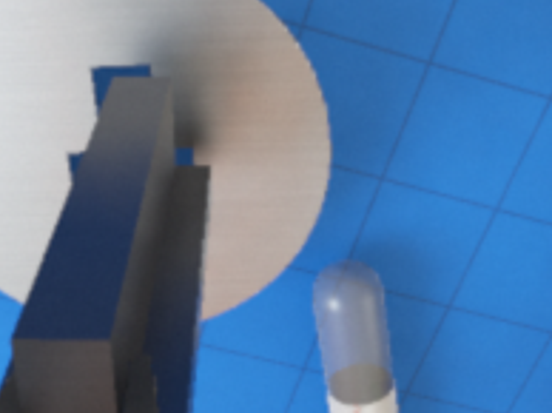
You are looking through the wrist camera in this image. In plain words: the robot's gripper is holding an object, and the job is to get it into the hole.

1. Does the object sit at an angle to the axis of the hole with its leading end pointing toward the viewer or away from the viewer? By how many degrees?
0°
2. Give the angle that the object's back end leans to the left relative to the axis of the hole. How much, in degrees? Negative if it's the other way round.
1
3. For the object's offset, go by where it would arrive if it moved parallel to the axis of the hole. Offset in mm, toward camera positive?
3.8 mm
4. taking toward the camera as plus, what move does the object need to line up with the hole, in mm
-3.8 mm
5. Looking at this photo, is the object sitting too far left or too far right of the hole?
It's sitting too far right.
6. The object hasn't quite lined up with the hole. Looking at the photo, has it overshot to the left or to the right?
It has overshot to the right.
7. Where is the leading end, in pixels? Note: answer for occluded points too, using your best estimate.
x=146, y=139
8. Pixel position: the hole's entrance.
x=126, y=127
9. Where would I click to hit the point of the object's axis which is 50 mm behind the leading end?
x=125, y=218
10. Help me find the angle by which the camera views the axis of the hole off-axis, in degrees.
24°
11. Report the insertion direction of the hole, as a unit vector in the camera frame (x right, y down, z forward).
[0.01, -0.51, 0.86]
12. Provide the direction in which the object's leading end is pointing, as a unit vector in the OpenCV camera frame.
[0.02, -0.51, 0.86]
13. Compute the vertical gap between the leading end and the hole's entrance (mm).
13.4 mm
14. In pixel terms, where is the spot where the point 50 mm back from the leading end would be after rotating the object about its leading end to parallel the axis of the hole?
x=128, y=219
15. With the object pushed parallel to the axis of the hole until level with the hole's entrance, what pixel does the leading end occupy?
x=149, y=122
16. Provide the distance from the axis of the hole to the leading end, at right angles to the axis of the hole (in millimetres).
7.5 mm
